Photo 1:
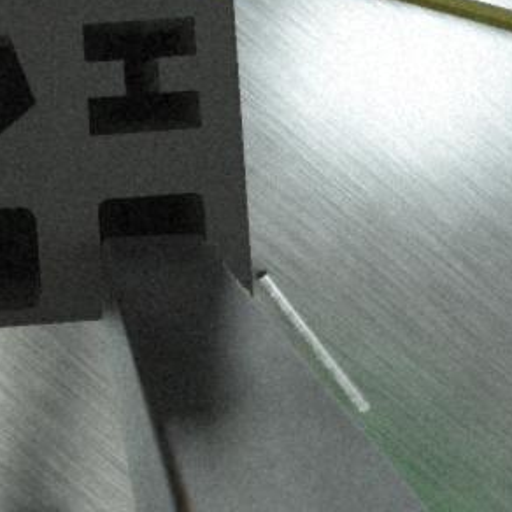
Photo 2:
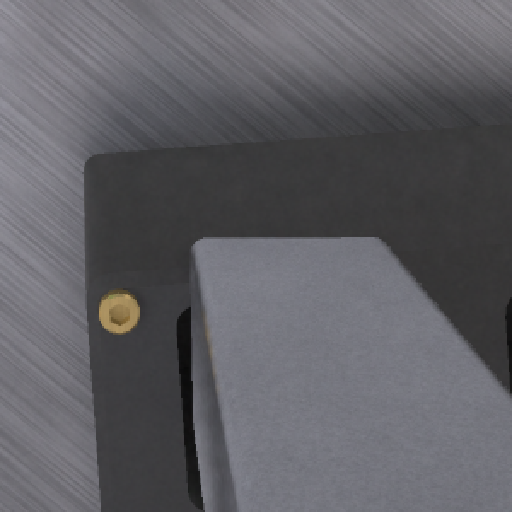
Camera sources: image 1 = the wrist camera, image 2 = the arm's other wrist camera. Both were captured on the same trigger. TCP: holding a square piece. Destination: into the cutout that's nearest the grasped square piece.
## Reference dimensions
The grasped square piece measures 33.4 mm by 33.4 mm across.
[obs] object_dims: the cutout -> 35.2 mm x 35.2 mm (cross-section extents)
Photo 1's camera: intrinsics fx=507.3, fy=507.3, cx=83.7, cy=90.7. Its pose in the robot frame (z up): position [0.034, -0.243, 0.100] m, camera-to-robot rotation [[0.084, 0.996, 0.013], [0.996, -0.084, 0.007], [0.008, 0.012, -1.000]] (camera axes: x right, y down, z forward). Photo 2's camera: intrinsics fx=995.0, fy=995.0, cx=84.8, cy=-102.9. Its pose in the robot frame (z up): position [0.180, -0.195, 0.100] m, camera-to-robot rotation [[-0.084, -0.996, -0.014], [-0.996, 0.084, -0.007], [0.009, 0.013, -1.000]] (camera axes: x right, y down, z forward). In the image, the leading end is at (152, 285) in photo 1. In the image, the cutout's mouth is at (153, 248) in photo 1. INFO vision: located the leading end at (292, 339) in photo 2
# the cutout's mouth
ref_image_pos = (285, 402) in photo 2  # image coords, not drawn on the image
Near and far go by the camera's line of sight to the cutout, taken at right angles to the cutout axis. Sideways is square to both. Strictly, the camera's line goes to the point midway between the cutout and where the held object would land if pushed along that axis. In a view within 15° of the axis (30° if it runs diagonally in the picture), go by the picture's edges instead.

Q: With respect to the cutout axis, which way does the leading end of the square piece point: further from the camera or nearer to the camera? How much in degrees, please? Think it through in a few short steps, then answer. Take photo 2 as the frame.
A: If it were straight, the square piece would be seen about 27° from end-on
It's seen about 23° from end-on
Its rear end leans 27 - 23 = 4° nearer to the camera, so its leading end points further from the camera
=> 4° further

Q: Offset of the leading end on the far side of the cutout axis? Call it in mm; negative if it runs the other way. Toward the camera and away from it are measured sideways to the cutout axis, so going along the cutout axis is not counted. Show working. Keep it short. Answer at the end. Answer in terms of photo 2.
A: Photo 2: leading end at (292, 339), cutout at (285, 402)
Photo 1: leading end at (152, 285), cutout at (153, 248)
Let g be the gap along the axis, d the offset away from photo 2's camera, and s the offset to the right in photo 2
s ≈ 5.2 mm
In photo 2 it looks -8.2 mm out along the axis: 0.49 g + 0.87 d - 0.02 s = -8.2
In photo 1 it looks 10.3 mm out along the axis: 0.34 g - 0.94 d - 0.01 s = 10.3
Solving: g = 1.8 mm, d = -10.3 mm
=> -10.3

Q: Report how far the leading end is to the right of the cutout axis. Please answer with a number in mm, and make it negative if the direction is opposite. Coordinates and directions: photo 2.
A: 5.2

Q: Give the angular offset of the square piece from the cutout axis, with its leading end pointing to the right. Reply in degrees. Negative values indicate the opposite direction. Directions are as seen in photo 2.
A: 2

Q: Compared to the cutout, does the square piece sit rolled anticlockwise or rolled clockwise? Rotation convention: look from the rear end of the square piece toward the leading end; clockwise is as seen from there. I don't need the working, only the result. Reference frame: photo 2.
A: clockwise

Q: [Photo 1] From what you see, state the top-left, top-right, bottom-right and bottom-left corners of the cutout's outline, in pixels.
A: (97, 199), (203, 191), (210, 297), (104, 305)

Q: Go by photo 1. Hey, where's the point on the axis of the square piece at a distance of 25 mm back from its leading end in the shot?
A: (170, 326)

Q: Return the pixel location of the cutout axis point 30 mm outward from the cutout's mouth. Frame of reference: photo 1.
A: (170, 284)

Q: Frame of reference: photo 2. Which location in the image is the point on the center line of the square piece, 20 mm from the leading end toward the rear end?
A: (314, 394)

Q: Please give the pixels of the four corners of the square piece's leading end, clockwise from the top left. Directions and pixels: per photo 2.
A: (189, 237), (390, 237), (396, 442), (193, 440)

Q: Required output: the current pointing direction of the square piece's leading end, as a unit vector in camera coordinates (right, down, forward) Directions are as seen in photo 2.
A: [0.05, 0.04, 1.00]

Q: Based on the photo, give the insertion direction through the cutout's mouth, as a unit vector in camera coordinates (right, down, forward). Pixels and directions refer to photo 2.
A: [-0.01, -0.01, 1.00]

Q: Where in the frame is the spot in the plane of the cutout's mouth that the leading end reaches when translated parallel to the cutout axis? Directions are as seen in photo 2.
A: (289, 334)

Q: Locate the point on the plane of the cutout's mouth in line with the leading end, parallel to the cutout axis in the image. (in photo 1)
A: (152, 283)

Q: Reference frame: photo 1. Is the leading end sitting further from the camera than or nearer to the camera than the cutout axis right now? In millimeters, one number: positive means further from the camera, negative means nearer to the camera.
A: 10.5

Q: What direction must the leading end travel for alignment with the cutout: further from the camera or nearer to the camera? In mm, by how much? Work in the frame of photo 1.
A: 10.5 mm nearer

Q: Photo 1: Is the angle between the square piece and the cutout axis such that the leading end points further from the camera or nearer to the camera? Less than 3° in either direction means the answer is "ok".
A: nearer
